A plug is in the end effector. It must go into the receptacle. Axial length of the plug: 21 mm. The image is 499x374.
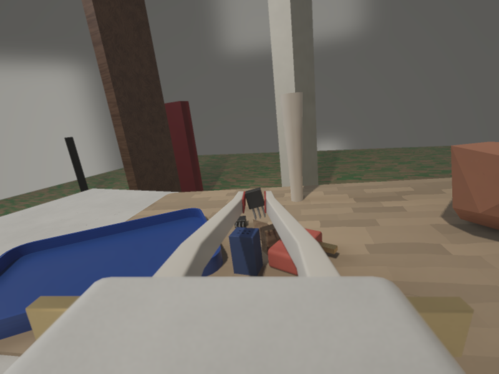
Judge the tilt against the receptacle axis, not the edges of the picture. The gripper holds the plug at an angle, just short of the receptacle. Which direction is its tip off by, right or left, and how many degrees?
Right, 10 degrees
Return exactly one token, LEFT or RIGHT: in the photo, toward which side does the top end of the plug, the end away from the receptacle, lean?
LEFT
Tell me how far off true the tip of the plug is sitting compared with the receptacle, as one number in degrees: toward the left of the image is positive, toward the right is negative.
-10°
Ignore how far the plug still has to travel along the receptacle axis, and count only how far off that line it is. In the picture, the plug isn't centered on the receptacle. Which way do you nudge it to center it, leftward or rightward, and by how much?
Leftward, 13.0 mm
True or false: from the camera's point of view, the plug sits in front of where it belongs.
False
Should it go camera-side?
Yes.
